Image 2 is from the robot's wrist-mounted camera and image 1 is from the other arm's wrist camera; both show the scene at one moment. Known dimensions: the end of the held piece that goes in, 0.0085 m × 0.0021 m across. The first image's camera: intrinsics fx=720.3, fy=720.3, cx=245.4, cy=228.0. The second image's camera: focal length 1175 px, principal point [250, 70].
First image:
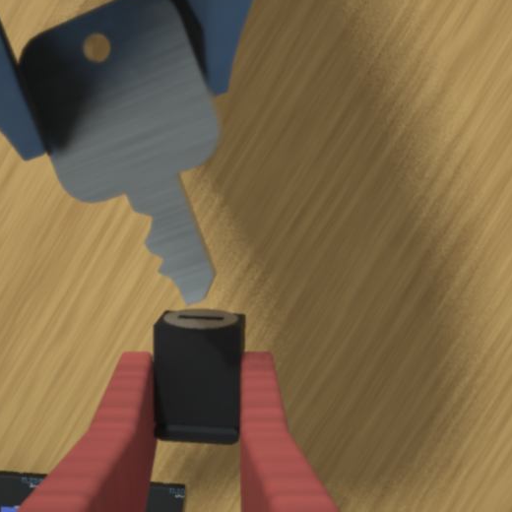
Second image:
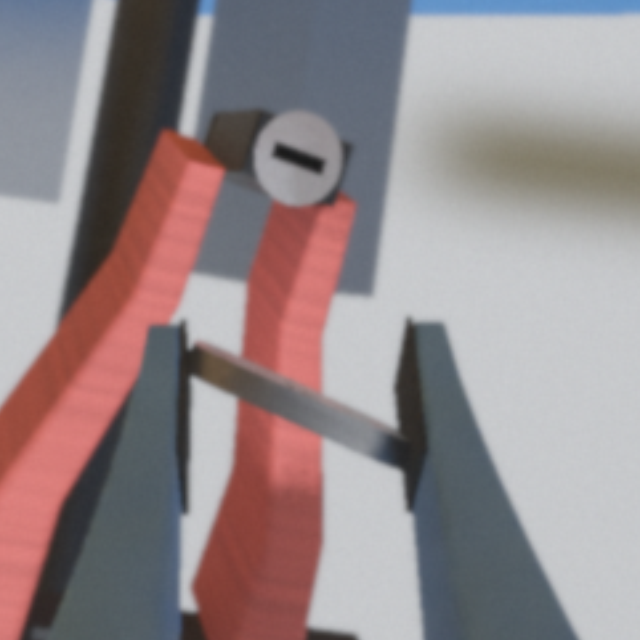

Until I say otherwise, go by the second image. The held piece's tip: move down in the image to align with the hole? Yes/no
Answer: No
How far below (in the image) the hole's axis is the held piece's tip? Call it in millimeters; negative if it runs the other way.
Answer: +32
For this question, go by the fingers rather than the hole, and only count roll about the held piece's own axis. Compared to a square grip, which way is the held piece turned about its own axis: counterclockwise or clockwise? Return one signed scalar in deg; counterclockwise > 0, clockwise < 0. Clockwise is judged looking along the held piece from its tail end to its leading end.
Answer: -24
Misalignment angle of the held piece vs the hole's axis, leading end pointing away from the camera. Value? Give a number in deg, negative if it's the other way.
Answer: +22
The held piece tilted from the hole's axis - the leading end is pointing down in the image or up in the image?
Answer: Down
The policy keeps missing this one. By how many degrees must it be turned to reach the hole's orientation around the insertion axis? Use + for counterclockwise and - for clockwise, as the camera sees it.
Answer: 6°
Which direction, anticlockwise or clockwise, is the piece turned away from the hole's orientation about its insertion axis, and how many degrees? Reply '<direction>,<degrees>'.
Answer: clockwise,6
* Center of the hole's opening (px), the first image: [200, 317]
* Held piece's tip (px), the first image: [196, 301]
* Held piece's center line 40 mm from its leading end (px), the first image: [100, 46]
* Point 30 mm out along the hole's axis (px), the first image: [203, 164]
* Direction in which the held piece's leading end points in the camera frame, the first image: [0.34, 0.94, 0.08]
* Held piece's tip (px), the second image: [284, 384]
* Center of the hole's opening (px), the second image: [298, 158]
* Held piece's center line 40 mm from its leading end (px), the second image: [297, 406]
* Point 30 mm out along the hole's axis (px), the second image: [388, 161]
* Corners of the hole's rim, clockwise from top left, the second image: [275, 140], [326, 160], [321, 176], [270, 156]
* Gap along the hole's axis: 11 mm
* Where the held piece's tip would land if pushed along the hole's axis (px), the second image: [256, 369]
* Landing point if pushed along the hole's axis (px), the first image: [195, 373]
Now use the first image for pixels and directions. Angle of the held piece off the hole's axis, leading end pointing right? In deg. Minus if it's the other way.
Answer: +21
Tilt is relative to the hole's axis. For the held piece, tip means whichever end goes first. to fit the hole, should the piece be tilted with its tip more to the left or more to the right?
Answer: left
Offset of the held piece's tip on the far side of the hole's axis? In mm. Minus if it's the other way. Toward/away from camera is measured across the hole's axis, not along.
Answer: -32
